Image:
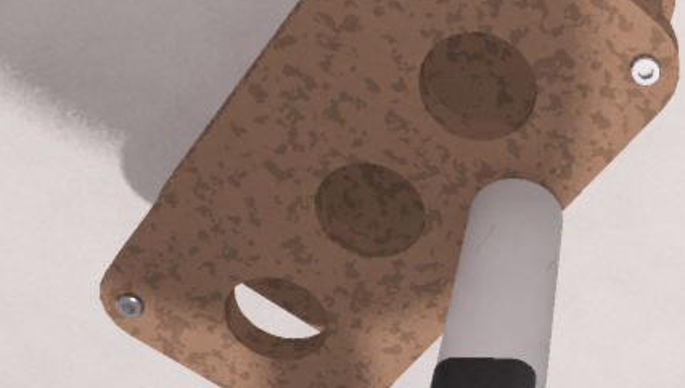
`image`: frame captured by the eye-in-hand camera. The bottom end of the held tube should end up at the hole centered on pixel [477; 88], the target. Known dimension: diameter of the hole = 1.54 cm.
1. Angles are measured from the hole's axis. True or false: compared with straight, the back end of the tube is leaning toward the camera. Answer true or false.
false
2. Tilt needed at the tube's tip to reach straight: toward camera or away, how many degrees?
Away, 3°
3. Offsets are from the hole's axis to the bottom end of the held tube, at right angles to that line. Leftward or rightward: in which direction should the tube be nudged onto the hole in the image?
Leftward
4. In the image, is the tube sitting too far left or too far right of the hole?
Right
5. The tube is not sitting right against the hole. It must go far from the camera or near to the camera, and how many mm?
Near to the camera, by 17 mm.
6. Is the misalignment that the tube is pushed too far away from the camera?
Yes
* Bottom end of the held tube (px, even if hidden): x=517, y=214
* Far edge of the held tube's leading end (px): x=509, y=247
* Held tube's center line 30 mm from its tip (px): x=494, y=355
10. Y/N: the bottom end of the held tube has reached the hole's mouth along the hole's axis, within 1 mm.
Yes
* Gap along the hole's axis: 0 mm
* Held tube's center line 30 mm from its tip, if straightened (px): x=494, y=345
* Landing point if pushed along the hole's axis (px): x=517, y=212
